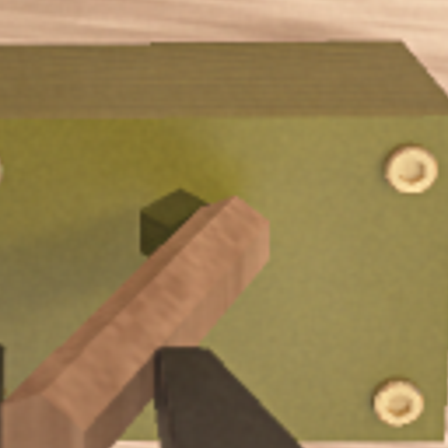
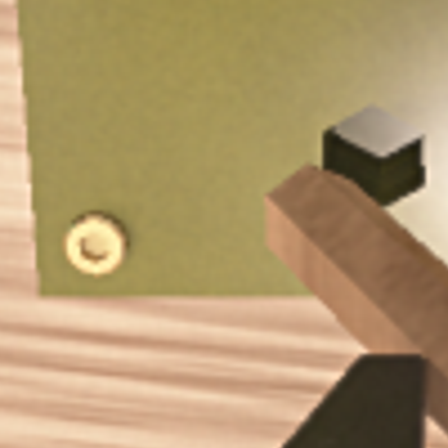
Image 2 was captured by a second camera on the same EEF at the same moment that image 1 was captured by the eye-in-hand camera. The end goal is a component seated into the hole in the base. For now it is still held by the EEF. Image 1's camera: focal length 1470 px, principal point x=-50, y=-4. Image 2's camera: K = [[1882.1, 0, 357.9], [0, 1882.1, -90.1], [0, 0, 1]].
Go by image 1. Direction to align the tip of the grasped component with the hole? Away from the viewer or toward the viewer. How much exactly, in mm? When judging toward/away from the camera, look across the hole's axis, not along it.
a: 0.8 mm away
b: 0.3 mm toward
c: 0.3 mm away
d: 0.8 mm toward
a
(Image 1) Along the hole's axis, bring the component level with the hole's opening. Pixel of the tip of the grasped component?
x=227, y=211
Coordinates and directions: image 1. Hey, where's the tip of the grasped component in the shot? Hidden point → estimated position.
x=234, y=234
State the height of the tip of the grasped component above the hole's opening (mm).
5.8 mm
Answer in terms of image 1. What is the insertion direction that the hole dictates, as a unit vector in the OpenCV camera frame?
[0.06, -0.25, 0.97]
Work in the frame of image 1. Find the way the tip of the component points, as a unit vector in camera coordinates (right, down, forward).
[0.50, -0.24, 0.83]
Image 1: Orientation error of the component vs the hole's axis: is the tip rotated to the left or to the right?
right
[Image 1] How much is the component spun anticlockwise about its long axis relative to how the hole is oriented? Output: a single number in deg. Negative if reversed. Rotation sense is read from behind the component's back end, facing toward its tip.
-1
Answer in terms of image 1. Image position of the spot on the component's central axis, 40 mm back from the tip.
x=62, y=420
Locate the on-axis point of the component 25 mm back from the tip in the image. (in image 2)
x=444, y=342
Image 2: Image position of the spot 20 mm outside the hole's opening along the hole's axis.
x=359, y=263
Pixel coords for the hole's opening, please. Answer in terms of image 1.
x=179, y=230
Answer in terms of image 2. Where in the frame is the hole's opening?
x=373, y=159
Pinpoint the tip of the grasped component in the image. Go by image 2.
x=308, y=212
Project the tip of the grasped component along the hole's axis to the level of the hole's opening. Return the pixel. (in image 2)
x=314, y=184
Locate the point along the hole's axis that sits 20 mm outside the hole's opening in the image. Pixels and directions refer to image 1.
x=198, y=317
